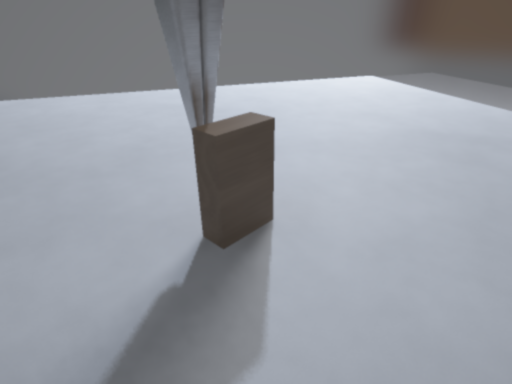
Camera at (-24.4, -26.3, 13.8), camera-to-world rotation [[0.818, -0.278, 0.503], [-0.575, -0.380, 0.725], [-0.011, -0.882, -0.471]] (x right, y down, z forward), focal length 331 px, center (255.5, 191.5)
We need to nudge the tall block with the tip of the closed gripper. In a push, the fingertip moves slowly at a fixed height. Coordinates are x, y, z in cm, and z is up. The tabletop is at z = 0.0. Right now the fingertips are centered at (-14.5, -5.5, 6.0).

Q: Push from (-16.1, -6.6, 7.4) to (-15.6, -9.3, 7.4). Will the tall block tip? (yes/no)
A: yes
